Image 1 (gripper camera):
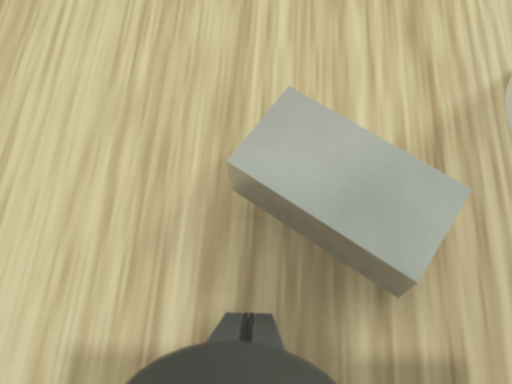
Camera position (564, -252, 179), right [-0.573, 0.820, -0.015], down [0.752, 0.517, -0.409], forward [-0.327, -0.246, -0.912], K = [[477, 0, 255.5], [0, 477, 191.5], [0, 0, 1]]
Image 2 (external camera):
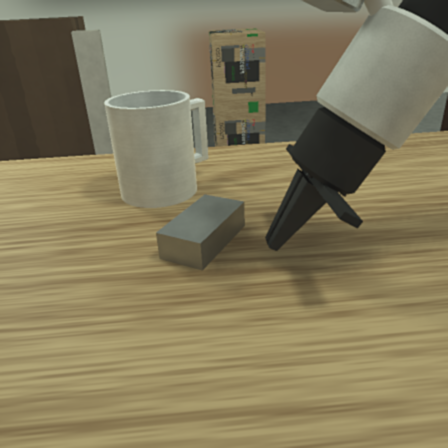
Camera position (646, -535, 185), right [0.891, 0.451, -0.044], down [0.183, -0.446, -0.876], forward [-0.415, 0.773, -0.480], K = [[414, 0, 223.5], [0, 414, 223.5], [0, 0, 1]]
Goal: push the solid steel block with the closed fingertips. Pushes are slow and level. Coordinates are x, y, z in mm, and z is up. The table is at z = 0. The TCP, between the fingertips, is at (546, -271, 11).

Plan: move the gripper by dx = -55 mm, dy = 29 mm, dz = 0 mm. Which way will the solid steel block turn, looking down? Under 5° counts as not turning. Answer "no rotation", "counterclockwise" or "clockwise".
counterclockwise
